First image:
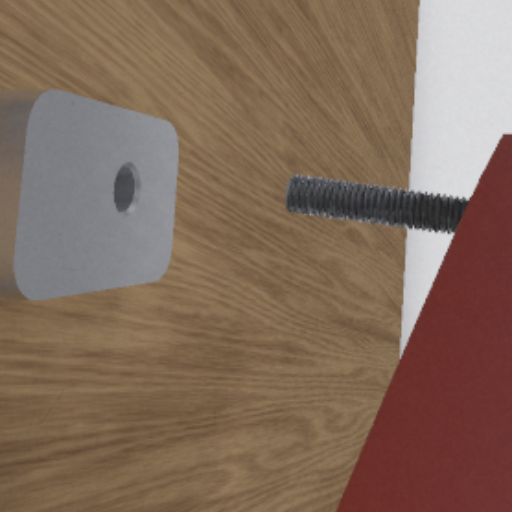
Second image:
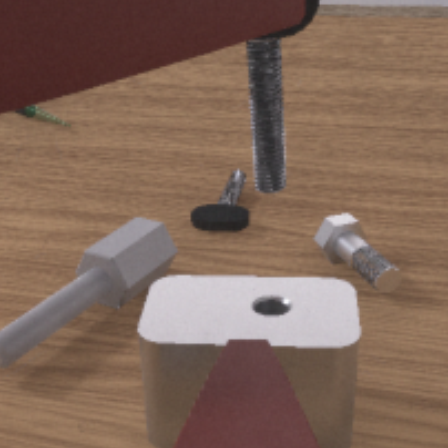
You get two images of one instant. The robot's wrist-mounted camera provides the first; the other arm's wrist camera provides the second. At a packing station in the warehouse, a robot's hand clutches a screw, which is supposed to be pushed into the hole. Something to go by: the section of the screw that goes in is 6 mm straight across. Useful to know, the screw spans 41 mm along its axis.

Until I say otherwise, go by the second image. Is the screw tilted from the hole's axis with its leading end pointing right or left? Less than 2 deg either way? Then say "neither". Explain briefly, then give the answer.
Leading end at (270, 186)
20 mm back along its center line: (265, 83)
If it were straight, that would be at (271, 78)
The difference has a component of 6.2 px left
At about 5.83 px/mm, that's 6.2 / 5.83 = 1.1 mm
Its rear end leans asin(1.1 / 20) = 3° that way, so its leading end points right
Answer: right
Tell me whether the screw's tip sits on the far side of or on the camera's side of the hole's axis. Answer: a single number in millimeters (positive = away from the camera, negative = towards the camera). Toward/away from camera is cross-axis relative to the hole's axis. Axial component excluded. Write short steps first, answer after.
The second image: leading end at (270, 186), hole at (271, 305)
The first image: leading end at (291, 192), hole at (127, 189)
Let g be the gap along the axis, d the offset away from the second image's camera, and s the offset to the right in the second image
s ≈ -0.4 mm
In the second image it looks 22.2 mm out along the axis: 0.86 g + 0.51 d = 22.2
In the first image it looks 0.2 mm across the axis (down is positive): -1.0 d + 0.01 s = 0.2
Solving: g = 25.9 mm, d = -0.2 mm
Answer: -0.2
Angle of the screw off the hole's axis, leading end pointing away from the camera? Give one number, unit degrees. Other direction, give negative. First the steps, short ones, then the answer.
If it were straight, the screw would be seen about 68° from end-on
It's seen about 61° from end-on
Its rear end leans 68 - 61 = 7° towards the camera, so its leading end points away from the camera
Answer: 7
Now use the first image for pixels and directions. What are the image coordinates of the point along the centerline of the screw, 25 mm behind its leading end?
(453, 215)
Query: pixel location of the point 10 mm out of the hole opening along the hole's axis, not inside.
(190, 190)
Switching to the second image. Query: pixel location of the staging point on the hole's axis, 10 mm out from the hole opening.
(272, 262)
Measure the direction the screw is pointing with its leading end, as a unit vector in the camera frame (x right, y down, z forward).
[0.11, 0.78, 0.61]
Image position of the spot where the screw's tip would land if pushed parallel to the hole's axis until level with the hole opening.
(269, 306)
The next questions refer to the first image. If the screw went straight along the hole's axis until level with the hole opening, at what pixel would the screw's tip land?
(126, 190)
